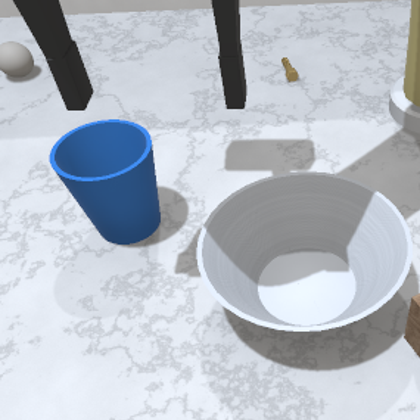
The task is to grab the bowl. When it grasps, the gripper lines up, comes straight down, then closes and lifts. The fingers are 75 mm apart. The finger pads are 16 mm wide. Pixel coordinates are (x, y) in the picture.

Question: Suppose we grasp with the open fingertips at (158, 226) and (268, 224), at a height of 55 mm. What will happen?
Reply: The fingers miss it, and close on air.
